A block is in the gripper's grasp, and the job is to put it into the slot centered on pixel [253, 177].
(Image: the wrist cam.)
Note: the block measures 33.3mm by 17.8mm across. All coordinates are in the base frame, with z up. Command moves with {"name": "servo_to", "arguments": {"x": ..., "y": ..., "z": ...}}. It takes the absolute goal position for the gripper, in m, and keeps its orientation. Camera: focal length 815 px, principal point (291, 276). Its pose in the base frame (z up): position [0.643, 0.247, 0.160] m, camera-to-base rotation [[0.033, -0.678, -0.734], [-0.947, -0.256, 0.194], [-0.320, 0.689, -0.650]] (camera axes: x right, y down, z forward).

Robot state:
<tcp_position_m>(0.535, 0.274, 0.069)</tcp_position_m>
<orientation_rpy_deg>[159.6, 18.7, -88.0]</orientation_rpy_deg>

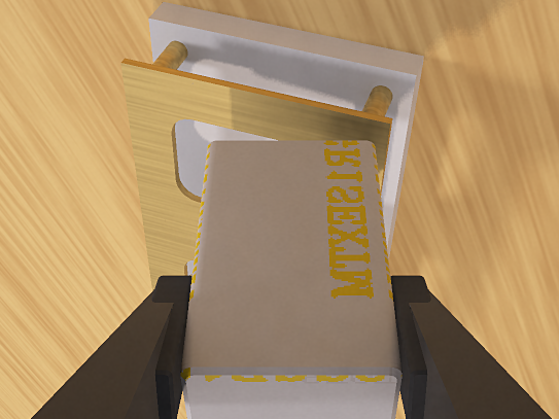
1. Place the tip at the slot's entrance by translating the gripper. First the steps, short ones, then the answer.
Now at (0.535, 0.274, 0.069)
Move by (-0.014, 0.013, -0.012)
x: 0.535 - 0.014 = 0.521
y: 0.274 + 0.013 = 0.287
z: 0.069 - 0.012 = 0.057
So: {"name": "servo_to", "arguments": {"x": 0.521, "y": 0.287, "z": 0.057}}
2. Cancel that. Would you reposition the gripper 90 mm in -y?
{"name": "servo_to", "arguments": {"x": 0.535, "y": 0.184, "z": 0.069}}
